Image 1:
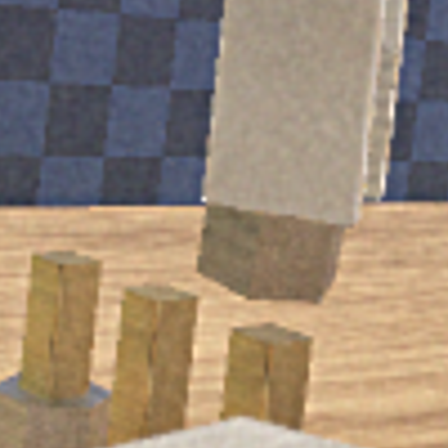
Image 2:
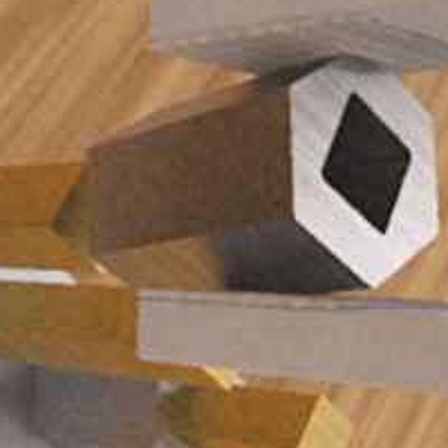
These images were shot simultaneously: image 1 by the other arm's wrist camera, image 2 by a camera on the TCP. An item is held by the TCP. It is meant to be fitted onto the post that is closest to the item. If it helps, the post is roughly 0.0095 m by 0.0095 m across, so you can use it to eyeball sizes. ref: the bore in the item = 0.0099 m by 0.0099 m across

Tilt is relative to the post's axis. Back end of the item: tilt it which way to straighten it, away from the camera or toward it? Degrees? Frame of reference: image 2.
Away from the camera, 4°
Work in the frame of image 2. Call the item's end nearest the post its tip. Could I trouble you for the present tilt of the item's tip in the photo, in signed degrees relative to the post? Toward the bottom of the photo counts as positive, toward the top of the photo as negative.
+8°
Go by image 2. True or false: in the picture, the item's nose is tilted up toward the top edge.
False
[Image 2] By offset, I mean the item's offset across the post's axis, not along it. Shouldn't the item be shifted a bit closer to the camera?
Yes
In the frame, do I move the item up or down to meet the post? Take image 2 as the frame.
down
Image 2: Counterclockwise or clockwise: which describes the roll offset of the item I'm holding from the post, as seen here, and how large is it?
Counterclockwise, 2°.
